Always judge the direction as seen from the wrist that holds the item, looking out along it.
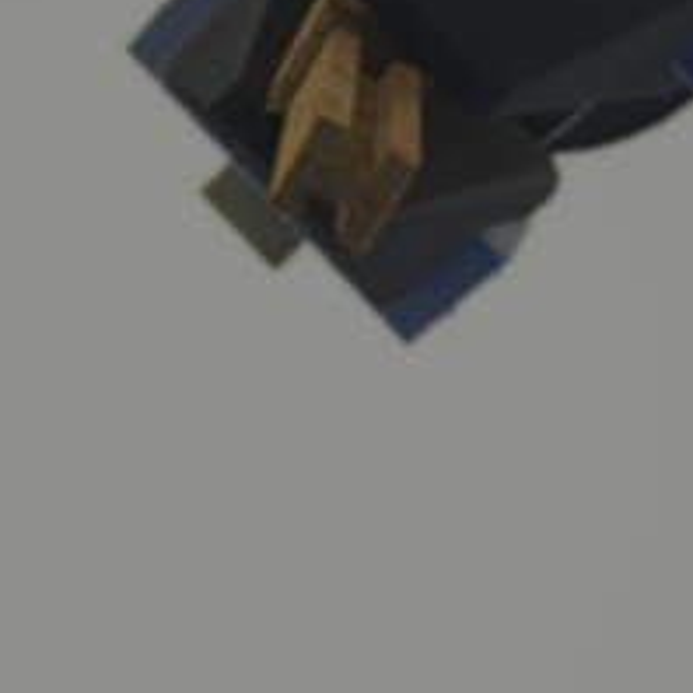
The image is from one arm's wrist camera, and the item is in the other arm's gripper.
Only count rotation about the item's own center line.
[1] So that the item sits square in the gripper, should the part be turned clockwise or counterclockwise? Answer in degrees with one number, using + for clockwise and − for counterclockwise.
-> -14
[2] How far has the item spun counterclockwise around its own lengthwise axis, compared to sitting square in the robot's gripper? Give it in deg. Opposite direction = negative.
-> -14
